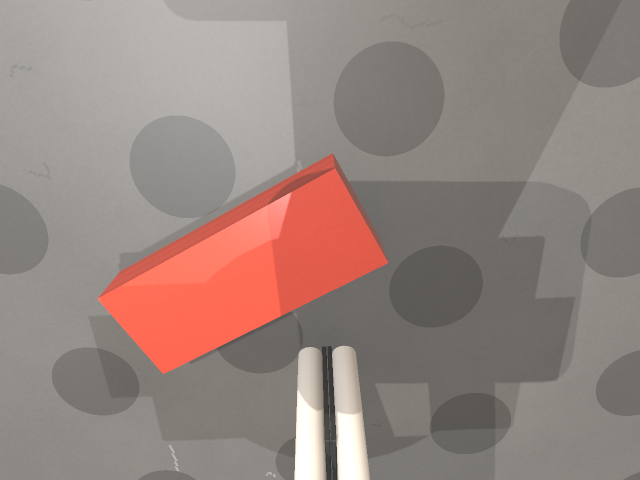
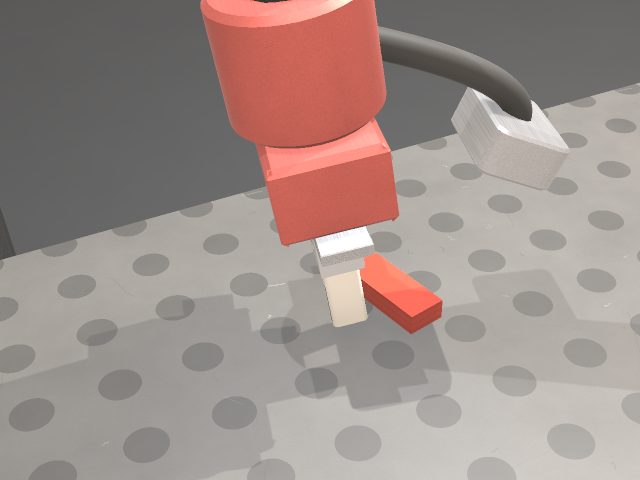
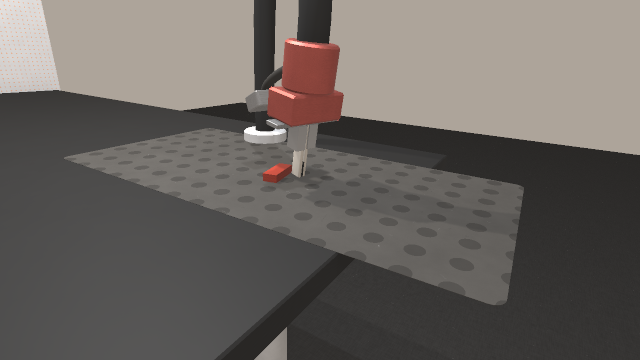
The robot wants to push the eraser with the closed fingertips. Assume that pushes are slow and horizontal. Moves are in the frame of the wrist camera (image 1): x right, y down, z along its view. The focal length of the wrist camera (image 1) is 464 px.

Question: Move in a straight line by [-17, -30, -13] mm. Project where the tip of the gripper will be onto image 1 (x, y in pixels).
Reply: [247, 247]

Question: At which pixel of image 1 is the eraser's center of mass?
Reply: [245, 267]

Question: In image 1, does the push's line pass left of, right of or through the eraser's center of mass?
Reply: Right of it

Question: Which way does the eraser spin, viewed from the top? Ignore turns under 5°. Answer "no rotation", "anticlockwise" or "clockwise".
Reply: anticlockwise

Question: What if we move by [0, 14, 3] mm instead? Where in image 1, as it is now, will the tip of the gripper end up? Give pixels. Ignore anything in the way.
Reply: [327, 431]
